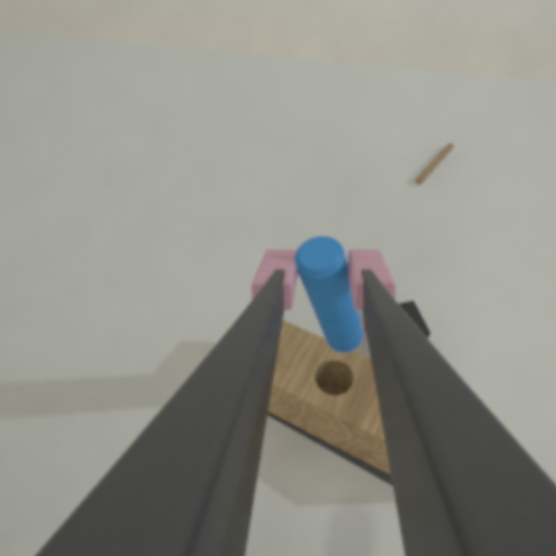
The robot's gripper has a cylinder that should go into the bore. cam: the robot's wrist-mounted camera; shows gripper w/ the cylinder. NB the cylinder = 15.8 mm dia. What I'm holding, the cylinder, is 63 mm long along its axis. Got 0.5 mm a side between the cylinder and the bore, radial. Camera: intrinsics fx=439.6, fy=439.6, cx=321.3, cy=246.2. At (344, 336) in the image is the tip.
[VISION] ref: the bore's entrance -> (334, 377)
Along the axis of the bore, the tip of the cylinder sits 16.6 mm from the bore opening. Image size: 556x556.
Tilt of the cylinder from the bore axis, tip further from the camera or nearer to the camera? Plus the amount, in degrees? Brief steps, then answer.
Tip at (344, 336)
50 mm back along its center line: (325, 274)
If it were straight, that would be at (357, 252)
The difference has a component of 22.6 px nearer to the camera
At about 2.2 px/mm, that's 22.6 / 2.2 = 10.3 mm
Its back end leans asin(10.3 / 50) = 12° that way, so its tip points further from the camera
So: further, 12 degrees
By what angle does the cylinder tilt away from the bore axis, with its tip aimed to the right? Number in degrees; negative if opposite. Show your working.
Tip at (344, 336)
50 mm back along its center line: (325, 274)
If it were straight, that would be at (357, 252)
The difference has a component of 28.7 px to the left
At about 3.02 px/mm, that's 28.7 / 3.02 = 9.5 mm
Its back end leans asin(9.5 / 50) = 11° that way, so its tip points to the right
So: 11
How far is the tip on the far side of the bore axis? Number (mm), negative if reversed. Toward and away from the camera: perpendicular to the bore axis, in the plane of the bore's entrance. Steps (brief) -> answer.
Tip at (344, 336), bore at (334, 377)
Gap along the axis ≈ 16.6 mm
Pushed straight in, it lands at (341, 357)
Its miss has a component of 20.7 px further from the camera
Scale that way ≈ 2.05 px/mm
Offset = 20.7 / 2.05 = 10.1 mm
So: 10.1
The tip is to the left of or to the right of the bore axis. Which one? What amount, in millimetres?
right, 1.9 mm
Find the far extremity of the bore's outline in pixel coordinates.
(336, 360)
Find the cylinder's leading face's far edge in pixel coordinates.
(346, 323)
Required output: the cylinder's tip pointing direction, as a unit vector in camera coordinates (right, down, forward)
[0.17, 0.57, 0.81]
